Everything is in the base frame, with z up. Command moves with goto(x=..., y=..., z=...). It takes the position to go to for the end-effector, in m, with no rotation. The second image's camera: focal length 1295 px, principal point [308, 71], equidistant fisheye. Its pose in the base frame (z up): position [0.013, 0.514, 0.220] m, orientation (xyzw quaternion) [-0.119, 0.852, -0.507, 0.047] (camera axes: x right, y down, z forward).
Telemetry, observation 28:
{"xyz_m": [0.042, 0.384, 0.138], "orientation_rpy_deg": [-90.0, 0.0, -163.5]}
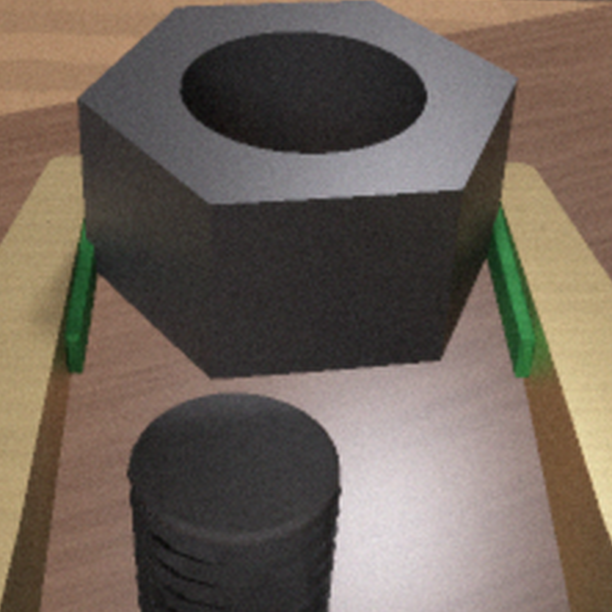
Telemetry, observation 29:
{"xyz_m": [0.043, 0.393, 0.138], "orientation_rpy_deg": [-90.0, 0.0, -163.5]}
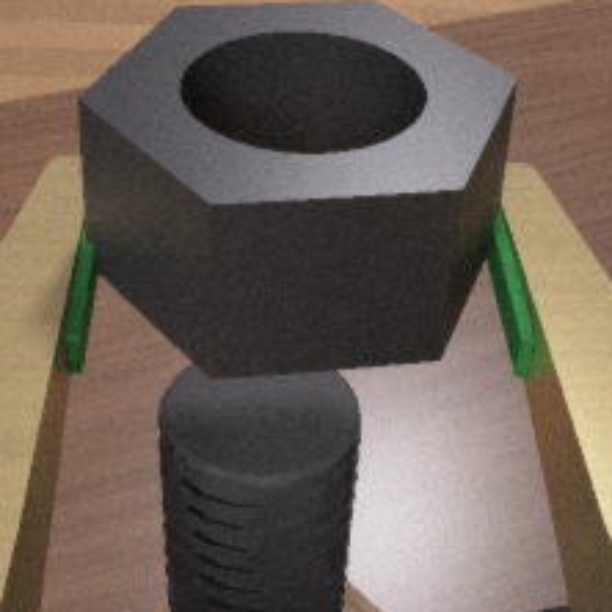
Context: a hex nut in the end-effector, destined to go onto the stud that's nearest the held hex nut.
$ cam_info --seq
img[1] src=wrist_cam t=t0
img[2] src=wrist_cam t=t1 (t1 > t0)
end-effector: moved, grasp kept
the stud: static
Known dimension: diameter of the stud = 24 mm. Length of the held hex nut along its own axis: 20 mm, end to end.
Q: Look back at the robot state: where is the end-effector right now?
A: [0.043, 0.393, 0.138]

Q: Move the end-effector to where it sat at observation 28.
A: goto(x=0.042, y=0.384, z=0.138)

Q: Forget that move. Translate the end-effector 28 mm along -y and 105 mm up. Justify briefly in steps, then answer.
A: Now at [0.043, 0.393, 0.138]
Move by [0.000, -0.028, 0.105]
x: 0.043 + 0.000 = 0.043
y: 0.393 - 0.028 = 0.365
z: 0.138 + 0.105 = 0.243
Answer: goto(x=0.043, y=0.365, z=0.243)
